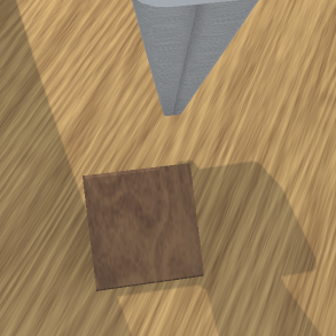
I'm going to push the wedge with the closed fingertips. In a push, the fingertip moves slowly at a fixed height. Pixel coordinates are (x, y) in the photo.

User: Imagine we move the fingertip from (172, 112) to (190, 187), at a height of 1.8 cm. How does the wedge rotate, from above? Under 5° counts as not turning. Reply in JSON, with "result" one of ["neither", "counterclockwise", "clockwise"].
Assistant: {"result": "clockwise"}
